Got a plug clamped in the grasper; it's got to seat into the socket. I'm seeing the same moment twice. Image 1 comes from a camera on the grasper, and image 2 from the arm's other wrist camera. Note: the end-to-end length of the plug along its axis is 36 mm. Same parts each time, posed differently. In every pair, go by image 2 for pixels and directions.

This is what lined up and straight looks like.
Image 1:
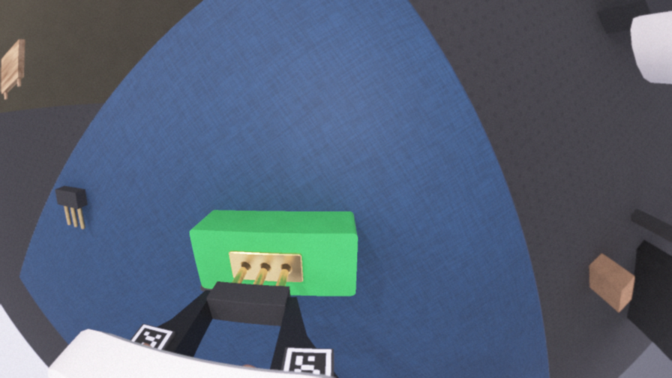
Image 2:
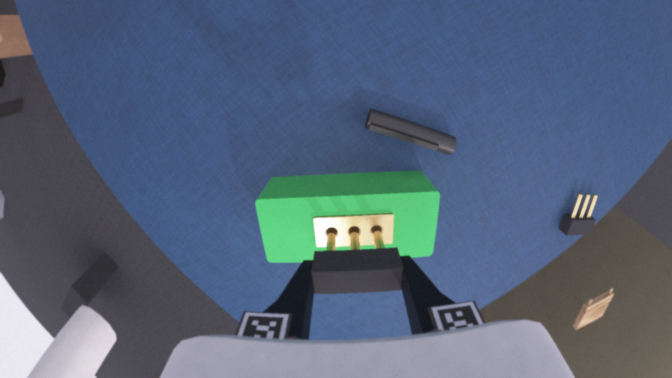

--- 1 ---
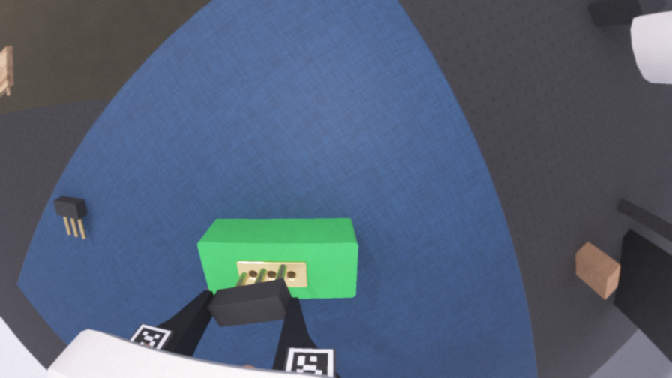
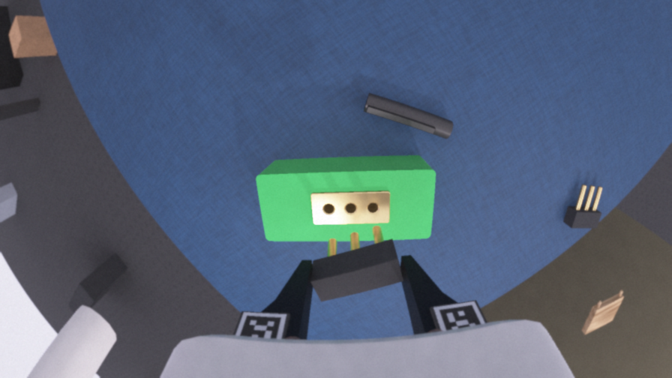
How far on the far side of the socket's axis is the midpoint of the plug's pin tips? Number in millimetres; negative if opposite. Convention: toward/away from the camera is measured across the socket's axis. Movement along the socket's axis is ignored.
10.4
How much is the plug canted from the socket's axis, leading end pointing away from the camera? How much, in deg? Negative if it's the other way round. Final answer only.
-3
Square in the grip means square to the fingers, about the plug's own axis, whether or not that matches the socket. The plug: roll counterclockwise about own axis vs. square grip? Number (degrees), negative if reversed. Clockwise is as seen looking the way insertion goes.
16
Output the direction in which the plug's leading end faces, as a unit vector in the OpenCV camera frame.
[0.02, -0.38, 0.92]

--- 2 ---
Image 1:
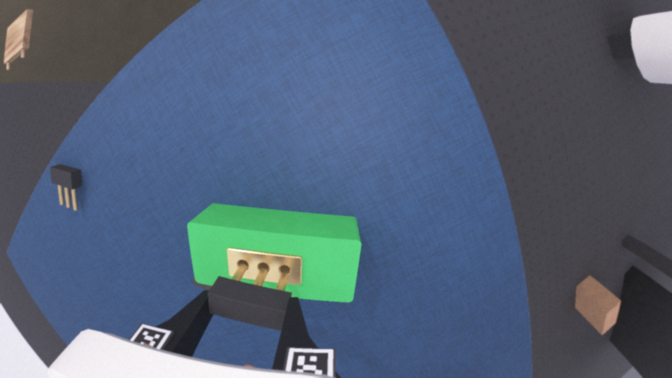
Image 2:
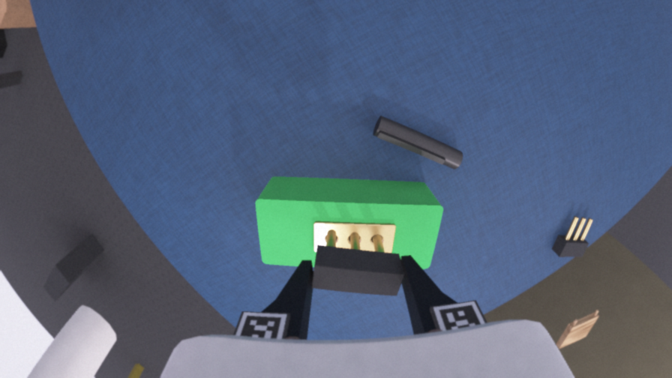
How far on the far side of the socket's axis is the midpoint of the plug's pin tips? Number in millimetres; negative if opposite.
-2.5
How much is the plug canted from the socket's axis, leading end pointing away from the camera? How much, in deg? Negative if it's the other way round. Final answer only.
0
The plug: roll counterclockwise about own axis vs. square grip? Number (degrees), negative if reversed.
-11
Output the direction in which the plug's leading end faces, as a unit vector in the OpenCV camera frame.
[0.02, -0.38, 0.92]

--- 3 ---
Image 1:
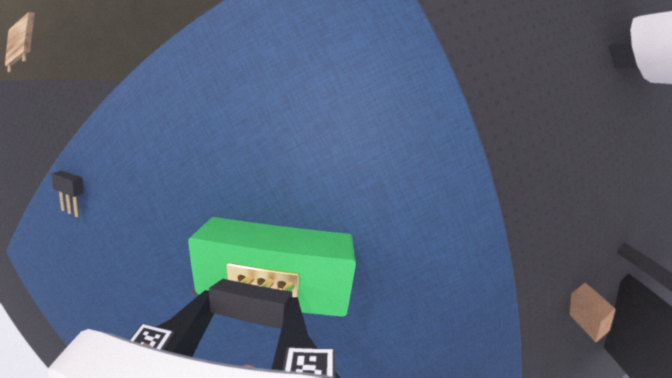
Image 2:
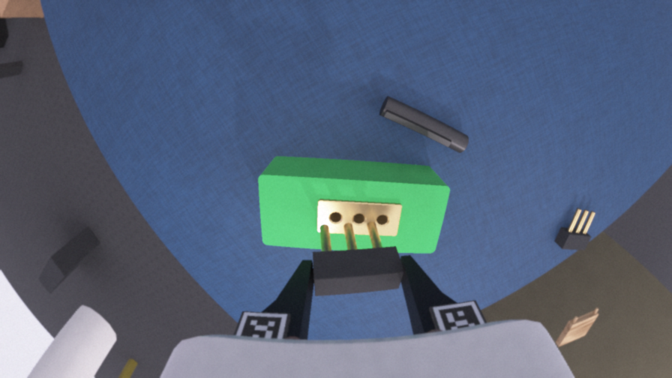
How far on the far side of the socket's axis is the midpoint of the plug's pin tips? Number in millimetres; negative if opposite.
2.2
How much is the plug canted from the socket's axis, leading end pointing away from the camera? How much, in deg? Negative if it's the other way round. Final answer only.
-14
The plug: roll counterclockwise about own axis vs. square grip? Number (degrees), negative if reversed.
-5
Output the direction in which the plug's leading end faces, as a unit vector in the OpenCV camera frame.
[-0.10, -0.59, 0.80]

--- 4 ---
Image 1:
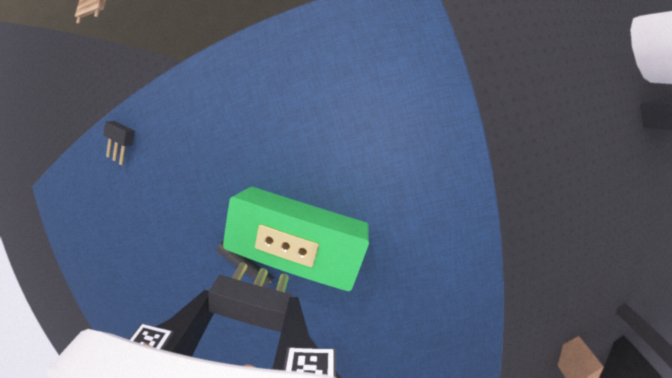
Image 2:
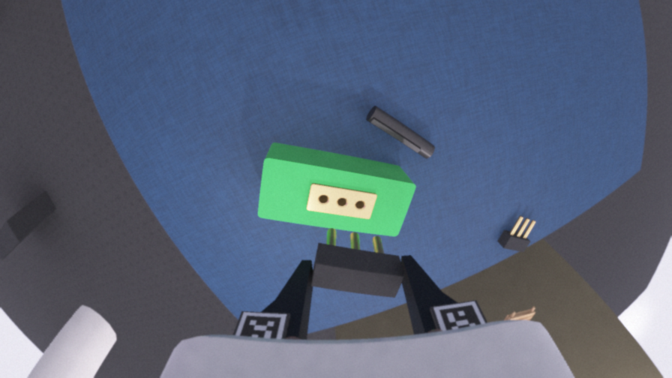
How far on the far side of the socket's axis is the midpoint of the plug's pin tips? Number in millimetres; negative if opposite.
0.9
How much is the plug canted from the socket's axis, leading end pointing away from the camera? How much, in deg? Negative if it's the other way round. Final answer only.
4
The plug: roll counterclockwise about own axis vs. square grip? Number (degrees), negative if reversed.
-14
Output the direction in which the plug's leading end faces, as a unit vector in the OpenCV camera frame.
[0.02, -0.38, 0.92]
